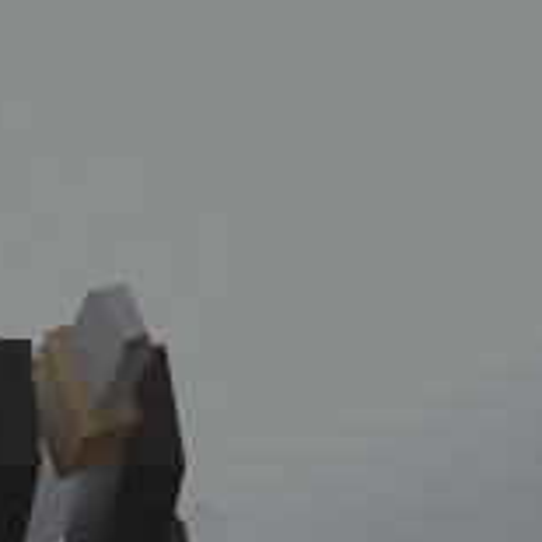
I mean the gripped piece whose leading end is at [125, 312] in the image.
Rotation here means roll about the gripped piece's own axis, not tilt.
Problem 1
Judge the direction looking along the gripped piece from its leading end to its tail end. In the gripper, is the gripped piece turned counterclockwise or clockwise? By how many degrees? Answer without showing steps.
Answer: Counterclockwise, 20.1°
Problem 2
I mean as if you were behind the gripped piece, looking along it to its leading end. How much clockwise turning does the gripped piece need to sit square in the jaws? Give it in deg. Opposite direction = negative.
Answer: -20.1
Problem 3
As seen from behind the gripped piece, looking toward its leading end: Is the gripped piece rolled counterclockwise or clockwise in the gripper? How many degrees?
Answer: Clockwise, 20.1°
